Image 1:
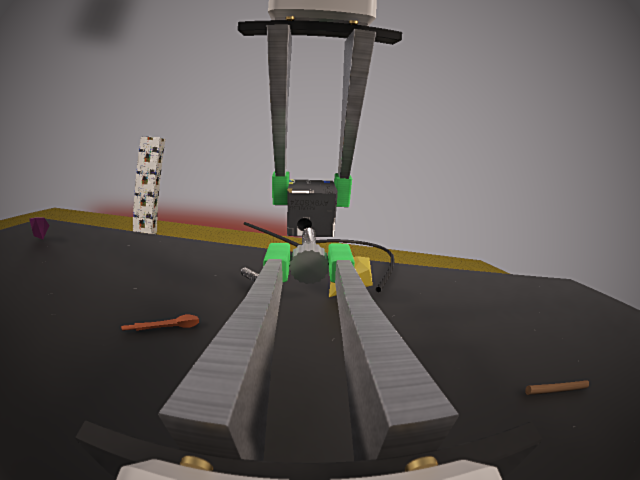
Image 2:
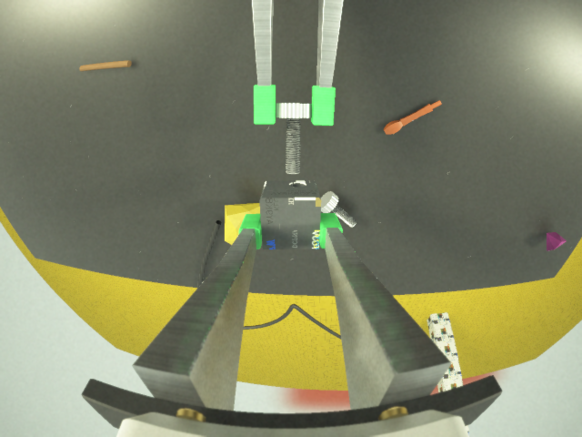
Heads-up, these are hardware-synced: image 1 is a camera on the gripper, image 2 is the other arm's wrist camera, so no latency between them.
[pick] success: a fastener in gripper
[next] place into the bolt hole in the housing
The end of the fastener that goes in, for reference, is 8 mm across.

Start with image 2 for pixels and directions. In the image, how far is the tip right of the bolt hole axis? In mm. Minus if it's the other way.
-3
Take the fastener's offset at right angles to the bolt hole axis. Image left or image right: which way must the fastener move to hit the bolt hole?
Image right
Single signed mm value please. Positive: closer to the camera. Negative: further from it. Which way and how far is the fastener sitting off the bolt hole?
-3
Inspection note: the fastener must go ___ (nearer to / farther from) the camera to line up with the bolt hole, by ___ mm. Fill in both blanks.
Nearer to, 3 mm
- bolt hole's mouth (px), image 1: [304, 225]
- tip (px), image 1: [308, 233]
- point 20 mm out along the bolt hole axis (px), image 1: [304, 239]
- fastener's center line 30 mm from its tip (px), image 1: [309, 259]
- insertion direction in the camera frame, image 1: [-0.06, -0.43, 0.90]
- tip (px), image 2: [292, 172]
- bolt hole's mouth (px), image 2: [297, 184]
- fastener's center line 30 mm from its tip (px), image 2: [293, 117]
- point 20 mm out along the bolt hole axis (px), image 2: [297, 148]
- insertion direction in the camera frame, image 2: [0.01, 0.90, 0.43]
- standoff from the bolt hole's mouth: 6 mm
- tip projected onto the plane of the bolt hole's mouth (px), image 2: [292, 182]
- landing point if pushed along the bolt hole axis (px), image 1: [308, 229]
